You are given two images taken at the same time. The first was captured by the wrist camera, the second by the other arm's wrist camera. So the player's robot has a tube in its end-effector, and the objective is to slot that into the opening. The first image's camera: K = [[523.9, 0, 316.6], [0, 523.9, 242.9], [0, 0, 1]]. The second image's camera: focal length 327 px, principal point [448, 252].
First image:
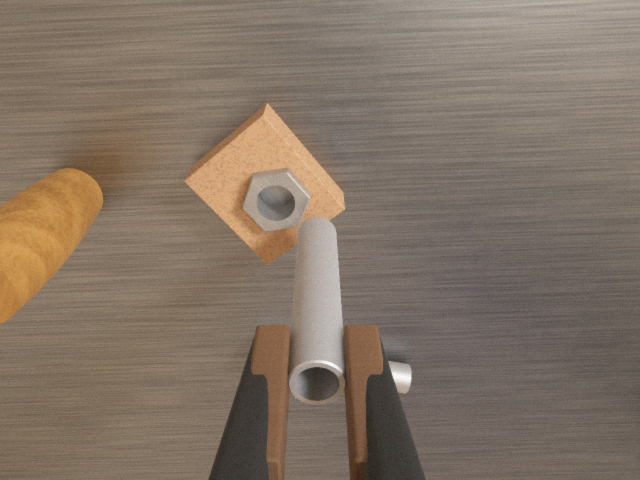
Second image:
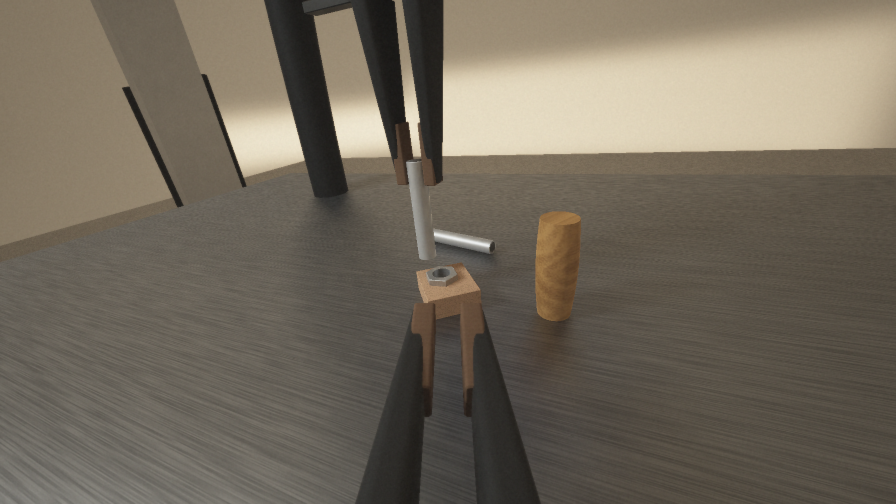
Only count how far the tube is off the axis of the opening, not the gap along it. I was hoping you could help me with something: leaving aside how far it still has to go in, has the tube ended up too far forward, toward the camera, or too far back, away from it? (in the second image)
back
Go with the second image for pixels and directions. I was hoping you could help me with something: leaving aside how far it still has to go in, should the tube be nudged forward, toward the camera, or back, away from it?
forward
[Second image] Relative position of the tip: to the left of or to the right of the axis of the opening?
left
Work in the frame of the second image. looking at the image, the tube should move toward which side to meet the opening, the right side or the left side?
the right side
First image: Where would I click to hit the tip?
[317, 234]
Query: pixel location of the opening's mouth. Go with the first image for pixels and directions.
[275, 203]
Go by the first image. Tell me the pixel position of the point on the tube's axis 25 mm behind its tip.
[317, 274]
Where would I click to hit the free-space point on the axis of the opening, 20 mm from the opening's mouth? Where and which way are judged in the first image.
[271, 230]
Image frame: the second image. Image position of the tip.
[427, 256]
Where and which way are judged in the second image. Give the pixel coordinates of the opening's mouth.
[441, 272]
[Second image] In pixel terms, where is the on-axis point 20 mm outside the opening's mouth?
[438, 248]
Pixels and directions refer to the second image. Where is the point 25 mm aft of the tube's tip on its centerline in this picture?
[423, 224]
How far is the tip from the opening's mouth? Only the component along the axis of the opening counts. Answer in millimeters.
8.2 mm
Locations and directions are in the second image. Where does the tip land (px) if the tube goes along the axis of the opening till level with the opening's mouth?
[428, 265]
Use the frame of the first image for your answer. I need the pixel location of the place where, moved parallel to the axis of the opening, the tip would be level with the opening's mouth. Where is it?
[317, 223]
